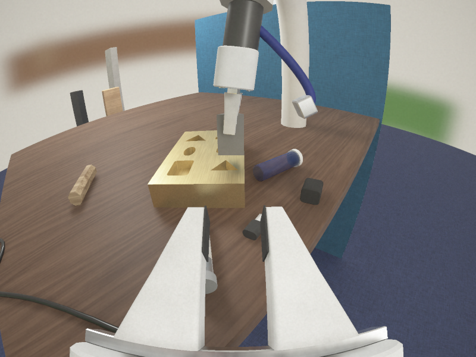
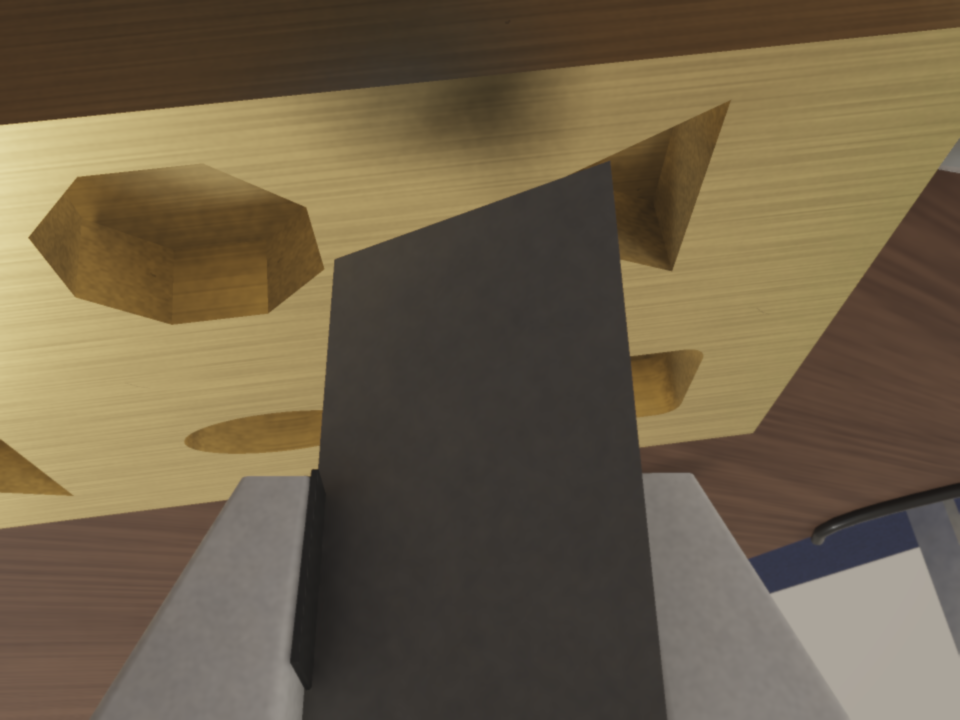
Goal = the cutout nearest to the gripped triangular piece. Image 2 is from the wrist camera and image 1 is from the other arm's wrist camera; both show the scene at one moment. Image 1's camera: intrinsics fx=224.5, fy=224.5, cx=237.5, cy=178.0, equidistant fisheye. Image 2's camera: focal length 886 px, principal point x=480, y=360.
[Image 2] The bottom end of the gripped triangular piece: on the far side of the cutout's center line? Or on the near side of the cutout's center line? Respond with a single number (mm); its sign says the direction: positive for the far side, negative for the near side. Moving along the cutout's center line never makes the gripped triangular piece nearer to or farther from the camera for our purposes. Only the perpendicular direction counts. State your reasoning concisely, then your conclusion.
Image 2: leading end at x=504, y=258, cutout at x=620, y=205
Image 1: leading end at x=231, y=153, cutout at x=224, y=166
Let g be the gap along the axis, d the offset away from image 2's camera, and s the offset to the right in image 2
s ≈ -16.5 mm
In image 2 it looks 2.4 mm out along the axis: 0.82 g + 0.57 d + 0.04 s = 2.4
In image 1 it looks 10.9 mm across the axis (right is positive): -0.99 d + 0.11 s = 10.9
Solving: g = 12.7 mm, d = -12.8 mm
Final answer: -12.8

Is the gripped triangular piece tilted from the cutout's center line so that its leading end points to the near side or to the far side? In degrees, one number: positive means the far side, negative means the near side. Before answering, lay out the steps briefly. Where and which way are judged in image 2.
If it were straight, the gripped triangular piece would be seen about 57° from end-on
It's seen about 56° from end-on
Its back end leans 57 - 56 = 1° to the near side, so its leading end points to the far side
Final answer: 1

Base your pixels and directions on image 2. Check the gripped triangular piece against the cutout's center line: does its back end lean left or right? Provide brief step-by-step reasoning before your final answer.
Leading end at x=504, y=258
50 mm back along its center line: x=516, y=677
If it were straight, that would be at x=576, y=673
The difference has a component of 57.6 px left
At about 9.97 px/mm, that's 57.6 / 9.97 = 5.8 mm
Its back end leans asin(5.8 / 50) = 7° that way, so its leading end points right
Final answer: Left

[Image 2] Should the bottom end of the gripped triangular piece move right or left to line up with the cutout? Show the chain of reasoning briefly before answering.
Leading end at x=504, y=258, cutout at x=620, y=205
Gap along the axis ≈ 12.6 mm
Pushed straight in, it lands at x=490, y=179
Its miss has a component of 120.9 px left
Scale that way ≈ 7.35 px/mm
Offset = 120.9 / 7.35 = 16.4 mm
Final answer: Right
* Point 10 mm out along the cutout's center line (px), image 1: x=224, y=160
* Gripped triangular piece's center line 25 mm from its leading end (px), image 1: x=231, y=136
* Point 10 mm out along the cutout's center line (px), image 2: x=635, y=264
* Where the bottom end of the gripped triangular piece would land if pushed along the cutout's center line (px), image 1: x=231, y=160
